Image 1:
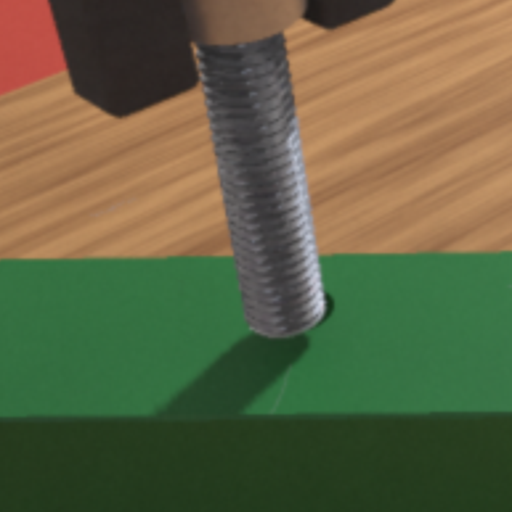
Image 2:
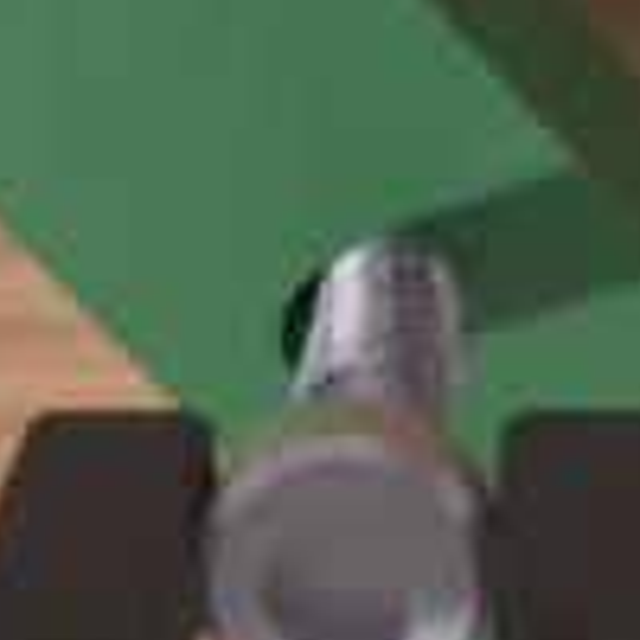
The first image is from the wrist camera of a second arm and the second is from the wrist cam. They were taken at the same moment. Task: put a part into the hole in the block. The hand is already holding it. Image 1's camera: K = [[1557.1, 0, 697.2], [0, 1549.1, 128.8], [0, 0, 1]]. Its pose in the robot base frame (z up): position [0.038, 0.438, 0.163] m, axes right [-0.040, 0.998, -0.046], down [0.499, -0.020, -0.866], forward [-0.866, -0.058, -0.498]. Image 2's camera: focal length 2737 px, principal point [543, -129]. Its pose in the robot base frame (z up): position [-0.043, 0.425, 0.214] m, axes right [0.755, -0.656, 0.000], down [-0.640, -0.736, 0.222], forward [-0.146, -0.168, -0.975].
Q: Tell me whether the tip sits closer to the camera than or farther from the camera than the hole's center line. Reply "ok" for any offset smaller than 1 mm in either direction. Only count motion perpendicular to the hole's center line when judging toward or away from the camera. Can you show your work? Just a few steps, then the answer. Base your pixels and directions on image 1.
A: Image 1: tip at [285, 314], hole at [293, 311]
Image 2: tip at [390, 304], hole at [352, 335]
Let g be the gap along the axis, d the offset away from image 1's camera, and s the offset to the right in image 1
s ≈ -0.8 mm
In image 1 it looks -0.1 mm out along the axis: 0.83 g + 0.56 d = -0.1
In image 2 it looks -2.0 mm out along the axis: 0.39 g + 0.88 d - 0.27 s = -2.0
Solving: g = 2.3 mm, d = -3.5 mm
=> Closer
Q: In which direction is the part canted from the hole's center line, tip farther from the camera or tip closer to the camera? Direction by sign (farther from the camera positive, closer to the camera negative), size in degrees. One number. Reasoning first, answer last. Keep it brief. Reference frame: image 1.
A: Tip at [285, 314]
30 mm back along its center line: [243, 62]
If it were straight, that would be at [227, 49]
The difference has a component of 13.7 px closer to the camera
At about 4.69 px/mm, that's 13.7 / 4.69 = 2.9 mm
Its tail end leans asin(2.9 / 30) = 6° that way, so its tip points farther from the camera
=> 6
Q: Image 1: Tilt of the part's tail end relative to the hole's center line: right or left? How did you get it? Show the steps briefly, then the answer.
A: Tip at [285, 314]
30 mm back along its center line: [243, 62]
If it were straight, that would be at [227, 49]
The difference has a component of 13.5 px right
At about 11.49 px/mm, that's 13.5 / 11.49 = 1.2 mm
Its tail end leans asin(1.2 / 30) = 2° that way, so its tip points left
=> Right
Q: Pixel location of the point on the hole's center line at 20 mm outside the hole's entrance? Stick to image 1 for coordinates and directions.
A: [257, 145]
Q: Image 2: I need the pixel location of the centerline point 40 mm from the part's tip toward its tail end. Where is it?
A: [345, 573]
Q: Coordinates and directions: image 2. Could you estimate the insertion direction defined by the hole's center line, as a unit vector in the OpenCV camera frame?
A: [0.00, -0.22, 0.98]
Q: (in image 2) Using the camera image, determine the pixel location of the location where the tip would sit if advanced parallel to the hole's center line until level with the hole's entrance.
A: [392, 289]
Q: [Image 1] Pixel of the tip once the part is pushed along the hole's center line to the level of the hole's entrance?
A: [289, 331]
